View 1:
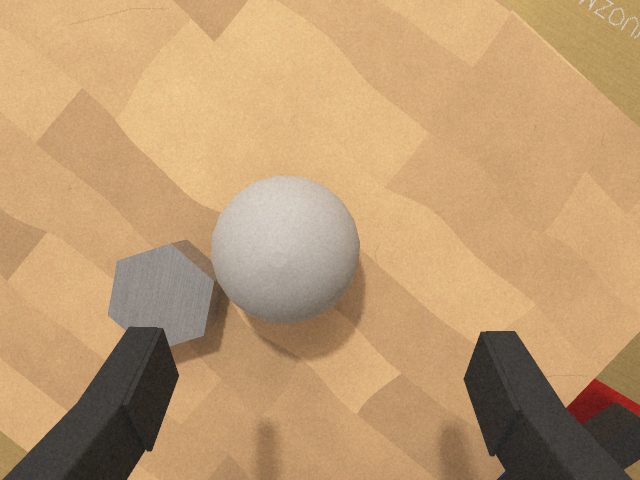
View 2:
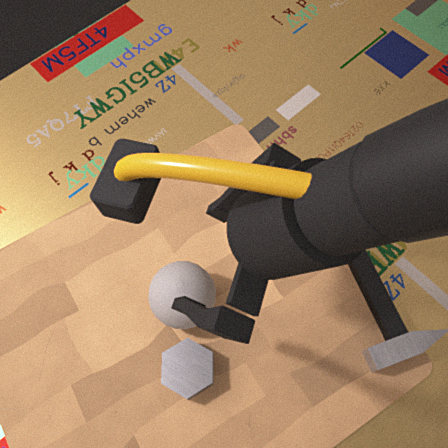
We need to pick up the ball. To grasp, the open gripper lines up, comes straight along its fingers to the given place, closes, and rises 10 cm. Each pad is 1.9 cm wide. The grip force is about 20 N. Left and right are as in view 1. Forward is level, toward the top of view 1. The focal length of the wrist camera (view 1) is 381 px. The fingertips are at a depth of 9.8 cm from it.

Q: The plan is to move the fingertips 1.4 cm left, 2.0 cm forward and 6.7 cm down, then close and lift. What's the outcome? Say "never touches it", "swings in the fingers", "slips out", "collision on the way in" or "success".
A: success

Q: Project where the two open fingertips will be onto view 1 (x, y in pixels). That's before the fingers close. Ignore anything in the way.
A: (200, 247) and (379, 249)

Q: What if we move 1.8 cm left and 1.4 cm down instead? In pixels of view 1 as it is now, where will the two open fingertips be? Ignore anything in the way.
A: (129, 333) and (390, 337)

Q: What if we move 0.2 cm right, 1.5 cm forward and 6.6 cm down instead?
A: (236, 258) and (416, 260)

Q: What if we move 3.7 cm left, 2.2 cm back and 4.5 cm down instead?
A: (123, 364) and (325, 366)

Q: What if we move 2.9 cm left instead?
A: (59, 352) and (357, 355)

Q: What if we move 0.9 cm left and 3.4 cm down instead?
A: (183, 314) and (405, 316)

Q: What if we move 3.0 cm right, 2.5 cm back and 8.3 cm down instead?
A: (304, 337) and (464, 339)
